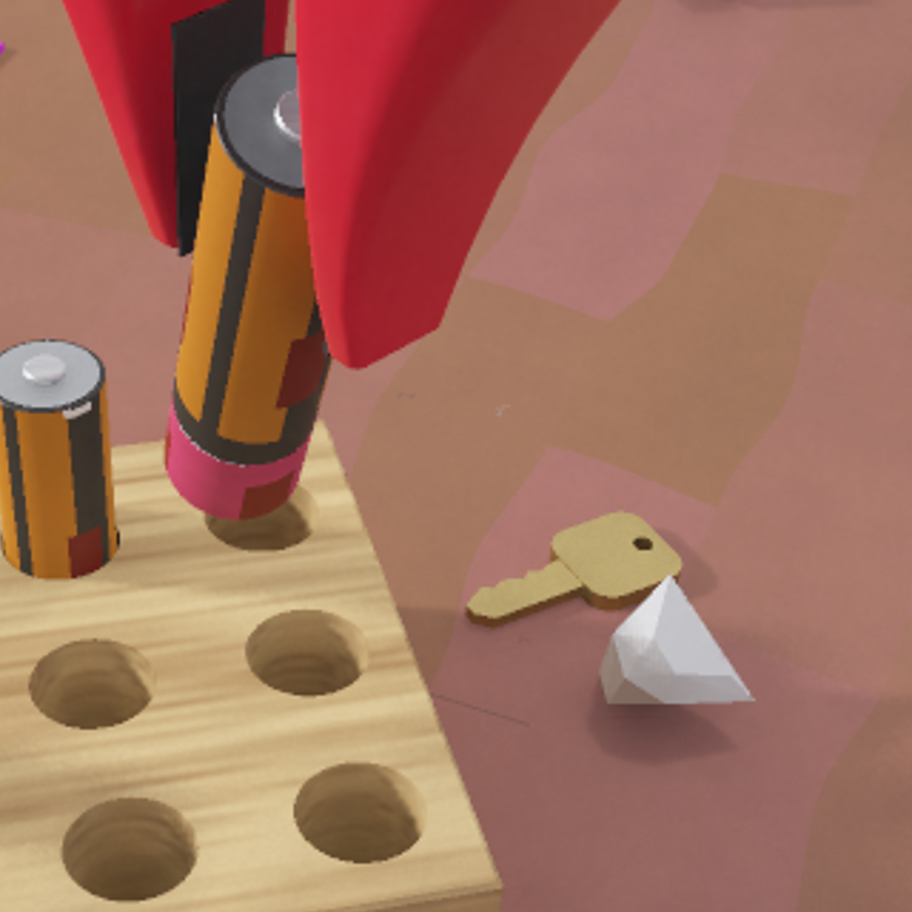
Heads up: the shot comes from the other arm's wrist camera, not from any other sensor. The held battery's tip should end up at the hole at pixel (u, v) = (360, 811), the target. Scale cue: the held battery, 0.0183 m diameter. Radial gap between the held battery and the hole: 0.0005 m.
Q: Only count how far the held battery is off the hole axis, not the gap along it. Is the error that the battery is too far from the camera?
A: Yes
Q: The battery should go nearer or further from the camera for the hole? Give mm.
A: Nearer, 18.9 mm.
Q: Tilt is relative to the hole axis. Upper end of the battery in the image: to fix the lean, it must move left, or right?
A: left
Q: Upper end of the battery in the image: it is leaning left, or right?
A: right
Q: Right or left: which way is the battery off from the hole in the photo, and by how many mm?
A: Left, 19.1 mm
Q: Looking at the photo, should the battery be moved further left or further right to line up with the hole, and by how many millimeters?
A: Further right, 19.1 mm
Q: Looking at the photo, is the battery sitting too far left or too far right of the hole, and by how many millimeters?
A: Too far left, 19.1 mm
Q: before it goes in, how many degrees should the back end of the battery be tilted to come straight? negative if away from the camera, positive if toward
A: -20°
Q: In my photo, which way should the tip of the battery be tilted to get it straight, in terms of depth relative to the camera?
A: Toward the camera
